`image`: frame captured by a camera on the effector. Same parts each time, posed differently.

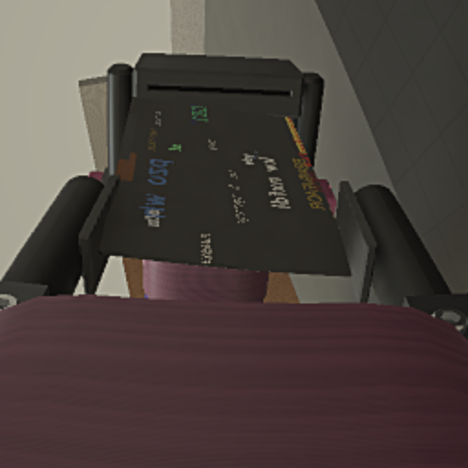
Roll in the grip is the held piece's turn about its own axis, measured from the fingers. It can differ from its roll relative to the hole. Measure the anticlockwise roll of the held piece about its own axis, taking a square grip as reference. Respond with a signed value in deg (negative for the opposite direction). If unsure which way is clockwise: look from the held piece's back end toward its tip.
-8
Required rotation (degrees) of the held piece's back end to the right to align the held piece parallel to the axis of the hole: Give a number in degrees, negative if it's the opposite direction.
-1
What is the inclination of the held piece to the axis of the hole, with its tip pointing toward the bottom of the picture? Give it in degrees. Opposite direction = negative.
-7
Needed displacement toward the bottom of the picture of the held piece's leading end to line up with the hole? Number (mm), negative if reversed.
0.3
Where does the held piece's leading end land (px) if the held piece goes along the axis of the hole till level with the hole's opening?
(210, 90)
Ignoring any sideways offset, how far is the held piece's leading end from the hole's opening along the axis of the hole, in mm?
Unclear from nearly end-on: probably 21 to 44 mm. A side view would help.

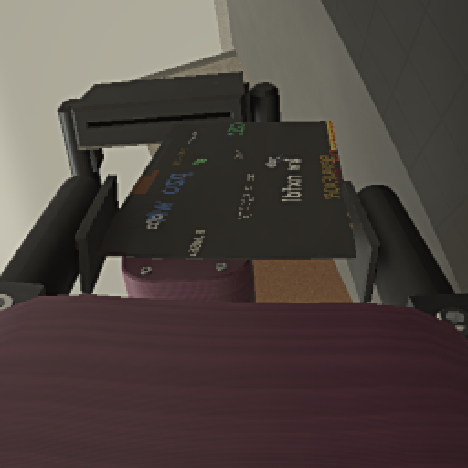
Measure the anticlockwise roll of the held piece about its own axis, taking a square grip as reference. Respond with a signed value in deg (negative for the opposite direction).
5
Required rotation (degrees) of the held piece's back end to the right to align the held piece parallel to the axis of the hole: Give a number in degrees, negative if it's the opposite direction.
5
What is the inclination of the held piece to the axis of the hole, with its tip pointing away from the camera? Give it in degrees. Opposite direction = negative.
-2
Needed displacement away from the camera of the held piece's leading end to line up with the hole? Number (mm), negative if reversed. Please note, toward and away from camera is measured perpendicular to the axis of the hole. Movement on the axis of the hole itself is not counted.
11.1
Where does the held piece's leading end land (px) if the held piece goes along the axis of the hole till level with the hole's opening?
(250, 108)
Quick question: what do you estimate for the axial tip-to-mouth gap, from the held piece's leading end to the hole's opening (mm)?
18.1 mm

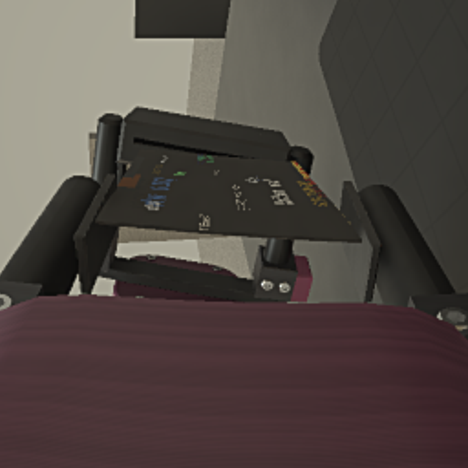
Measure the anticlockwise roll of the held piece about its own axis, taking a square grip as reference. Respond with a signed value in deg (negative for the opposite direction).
-4
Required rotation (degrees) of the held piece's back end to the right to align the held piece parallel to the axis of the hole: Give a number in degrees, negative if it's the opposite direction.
-2
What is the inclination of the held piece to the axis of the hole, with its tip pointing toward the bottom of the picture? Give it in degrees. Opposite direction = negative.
2
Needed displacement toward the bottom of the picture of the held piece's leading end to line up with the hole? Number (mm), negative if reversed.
3.0
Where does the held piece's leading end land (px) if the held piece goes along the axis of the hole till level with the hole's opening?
(219, 145)
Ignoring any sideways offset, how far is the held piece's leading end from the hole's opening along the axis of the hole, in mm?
Unclear from nearly end-on: probably 14 to 37 mm. A side view would help.

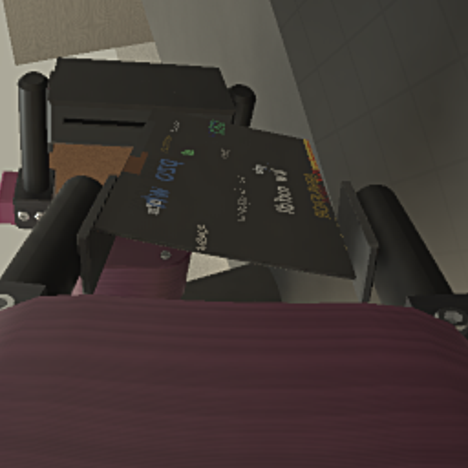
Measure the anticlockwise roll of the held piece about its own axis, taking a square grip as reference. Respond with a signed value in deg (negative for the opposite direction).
-11
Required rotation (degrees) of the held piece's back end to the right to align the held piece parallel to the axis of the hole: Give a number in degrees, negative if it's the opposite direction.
9
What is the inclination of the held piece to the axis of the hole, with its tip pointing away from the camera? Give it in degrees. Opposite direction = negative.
14
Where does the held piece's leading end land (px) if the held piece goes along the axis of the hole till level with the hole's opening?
(226, 112)
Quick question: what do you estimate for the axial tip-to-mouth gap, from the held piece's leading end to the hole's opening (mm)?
8.8 mm

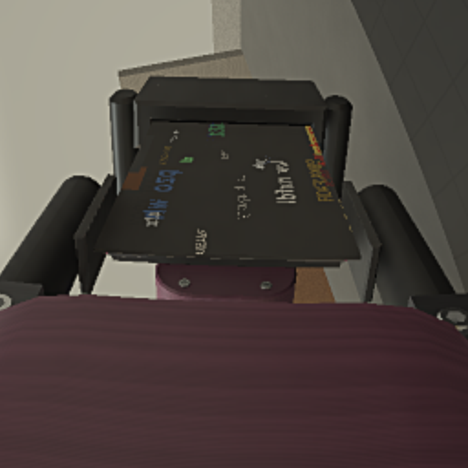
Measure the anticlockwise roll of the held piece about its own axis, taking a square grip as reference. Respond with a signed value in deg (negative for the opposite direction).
0
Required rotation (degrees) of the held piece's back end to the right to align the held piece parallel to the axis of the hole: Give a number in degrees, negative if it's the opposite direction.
0
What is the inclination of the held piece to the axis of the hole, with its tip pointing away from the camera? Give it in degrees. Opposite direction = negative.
0
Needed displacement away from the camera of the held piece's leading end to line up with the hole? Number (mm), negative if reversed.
0.0
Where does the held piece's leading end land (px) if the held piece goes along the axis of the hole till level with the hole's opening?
(231, 124)
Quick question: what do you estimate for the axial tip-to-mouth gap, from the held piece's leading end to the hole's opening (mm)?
0.2 mm

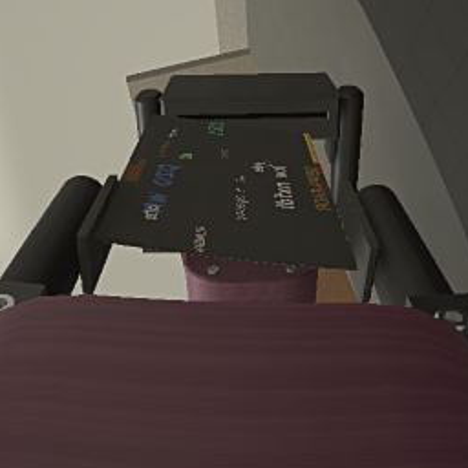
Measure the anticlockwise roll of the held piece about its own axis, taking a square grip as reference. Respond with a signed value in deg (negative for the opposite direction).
-6
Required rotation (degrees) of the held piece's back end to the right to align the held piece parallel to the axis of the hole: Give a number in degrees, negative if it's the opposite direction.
0
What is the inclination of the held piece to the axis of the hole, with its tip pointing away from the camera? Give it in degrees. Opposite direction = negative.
0
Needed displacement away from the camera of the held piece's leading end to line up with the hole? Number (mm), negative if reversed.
1.5
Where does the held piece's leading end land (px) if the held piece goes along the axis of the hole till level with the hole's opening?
(230, 113)
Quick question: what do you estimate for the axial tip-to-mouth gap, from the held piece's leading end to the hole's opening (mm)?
14.0 mm
